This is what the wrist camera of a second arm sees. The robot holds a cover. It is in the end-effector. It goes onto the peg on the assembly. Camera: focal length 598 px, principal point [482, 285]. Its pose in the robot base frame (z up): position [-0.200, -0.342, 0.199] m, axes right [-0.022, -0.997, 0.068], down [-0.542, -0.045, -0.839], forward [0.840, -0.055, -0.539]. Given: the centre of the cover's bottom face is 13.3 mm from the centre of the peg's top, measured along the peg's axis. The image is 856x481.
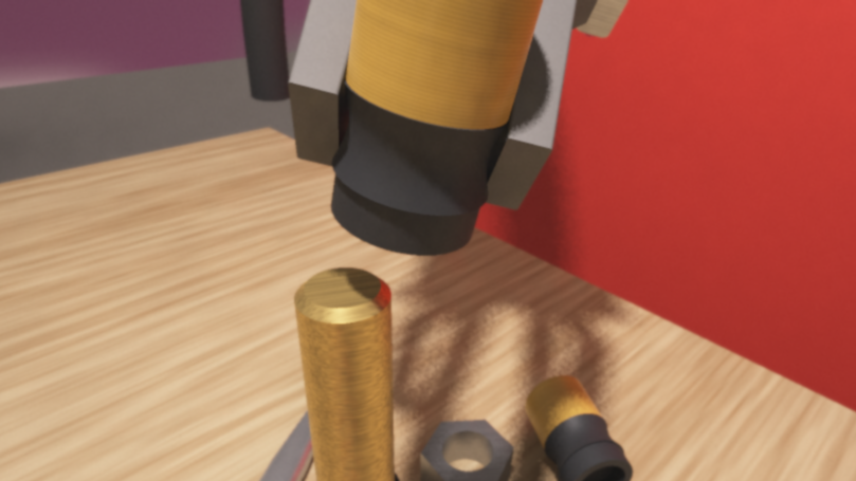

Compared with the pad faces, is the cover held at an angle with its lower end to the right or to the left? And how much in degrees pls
0°
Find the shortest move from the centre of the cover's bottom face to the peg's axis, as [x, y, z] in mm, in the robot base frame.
[-4.4, 11.3, 0.0]
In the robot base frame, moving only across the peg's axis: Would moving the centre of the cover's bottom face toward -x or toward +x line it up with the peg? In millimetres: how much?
4.4 mm -x
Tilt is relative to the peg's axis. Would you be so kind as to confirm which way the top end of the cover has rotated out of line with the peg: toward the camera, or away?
Toward
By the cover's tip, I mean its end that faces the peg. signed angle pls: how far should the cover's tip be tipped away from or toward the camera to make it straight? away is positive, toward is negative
-2°
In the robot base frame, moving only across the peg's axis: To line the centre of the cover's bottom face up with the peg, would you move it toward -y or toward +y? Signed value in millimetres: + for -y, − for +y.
-11.3
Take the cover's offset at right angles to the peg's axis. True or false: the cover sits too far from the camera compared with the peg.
True
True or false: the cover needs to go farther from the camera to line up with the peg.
False
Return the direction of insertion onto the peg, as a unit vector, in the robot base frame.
[0.00, 0.00, -1.00]
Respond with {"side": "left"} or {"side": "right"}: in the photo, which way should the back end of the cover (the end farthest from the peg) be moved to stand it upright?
{"side": "left"}
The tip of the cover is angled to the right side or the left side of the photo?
It is angled to the left side.
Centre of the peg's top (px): [342, 286]
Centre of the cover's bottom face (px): [403, 217]
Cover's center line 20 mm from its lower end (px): [425, 115]
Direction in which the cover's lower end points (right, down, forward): [-0.26, 0.81, 0.53]
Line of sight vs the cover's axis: 62°
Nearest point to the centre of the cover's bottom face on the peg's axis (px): [338, 225]
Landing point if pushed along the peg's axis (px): [403, 277]
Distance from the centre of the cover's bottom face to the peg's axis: 12.1 mm
